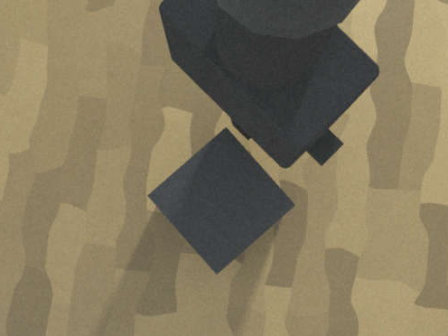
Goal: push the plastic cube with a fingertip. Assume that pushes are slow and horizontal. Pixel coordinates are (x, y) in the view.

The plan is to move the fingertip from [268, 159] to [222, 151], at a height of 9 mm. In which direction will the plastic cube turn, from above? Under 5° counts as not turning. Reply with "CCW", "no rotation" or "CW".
CCW

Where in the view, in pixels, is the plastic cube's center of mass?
[221, 203]

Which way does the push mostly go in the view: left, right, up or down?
left
